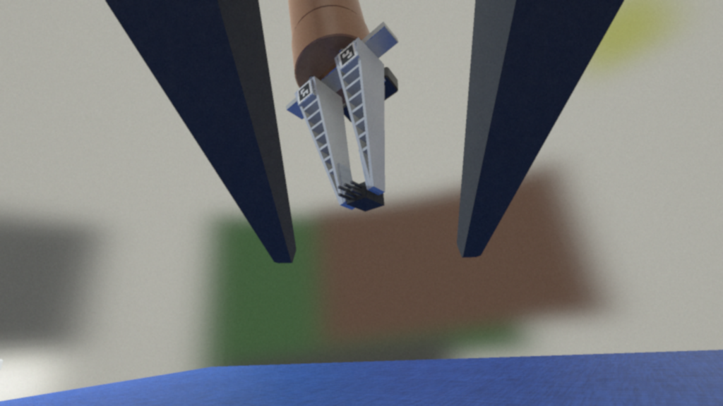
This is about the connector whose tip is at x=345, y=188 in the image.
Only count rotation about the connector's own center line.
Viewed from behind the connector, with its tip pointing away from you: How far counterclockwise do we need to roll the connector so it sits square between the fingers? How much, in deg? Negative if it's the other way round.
-9

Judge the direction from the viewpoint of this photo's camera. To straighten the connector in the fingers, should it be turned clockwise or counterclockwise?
Counterclockwise
